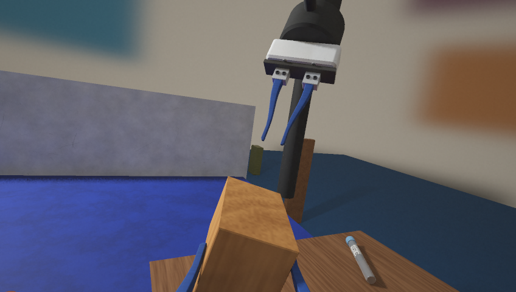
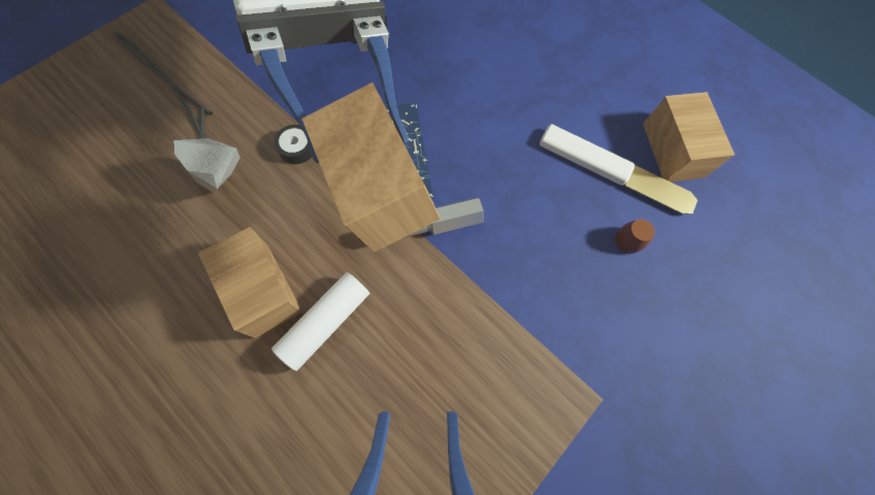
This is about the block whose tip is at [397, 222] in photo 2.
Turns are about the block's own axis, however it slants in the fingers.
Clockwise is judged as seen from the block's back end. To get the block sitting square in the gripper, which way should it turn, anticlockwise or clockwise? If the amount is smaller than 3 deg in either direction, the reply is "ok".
Anticlockwise
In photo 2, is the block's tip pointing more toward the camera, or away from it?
Toward
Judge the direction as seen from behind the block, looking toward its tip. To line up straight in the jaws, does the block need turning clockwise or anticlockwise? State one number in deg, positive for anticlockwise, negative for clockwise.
21
